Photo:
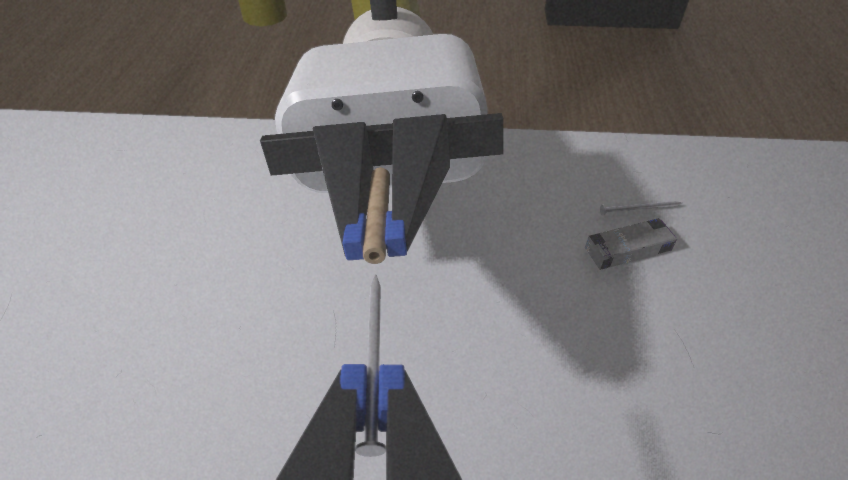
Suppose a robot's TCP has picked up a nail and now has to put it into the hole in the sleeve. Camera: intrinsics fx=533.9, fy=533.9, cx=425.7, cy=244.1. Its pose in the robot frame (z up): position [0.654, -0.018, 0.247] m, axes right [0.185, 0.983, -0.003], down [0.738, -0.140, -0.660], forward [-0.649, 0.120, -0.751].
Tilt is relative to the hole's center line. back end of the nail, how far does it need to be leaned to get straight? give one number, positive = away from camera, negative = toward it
-9.9°
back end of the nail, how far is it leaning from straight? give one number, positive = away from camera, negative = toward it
+9.9°
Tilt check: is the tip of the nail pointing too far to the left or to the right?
left
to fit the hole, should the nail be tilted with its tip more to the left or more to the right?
right
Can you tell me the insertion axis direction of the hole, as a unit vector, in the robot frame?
[-0.97, 0.16, -0.19]
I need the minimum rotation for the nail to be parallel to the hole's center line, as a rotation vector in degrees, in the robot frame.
[-1, -10, -1]
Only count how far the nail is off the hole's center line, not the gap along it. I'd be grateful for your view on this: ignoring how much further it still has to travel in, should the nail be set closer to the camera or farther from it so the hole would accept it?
farther
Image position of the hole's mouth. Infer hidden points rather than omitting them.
(374, 256)
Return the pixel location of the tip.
(375, 274)
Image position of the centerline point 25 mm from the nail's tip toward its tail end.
(373, 345)
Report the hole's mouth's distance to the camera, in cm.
17.4 cm
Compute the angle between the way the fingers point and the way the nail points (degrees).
20.2
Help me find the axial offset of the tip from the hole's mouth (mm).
10.4
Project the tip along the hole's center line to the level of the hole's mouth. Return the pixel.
(377, 253)
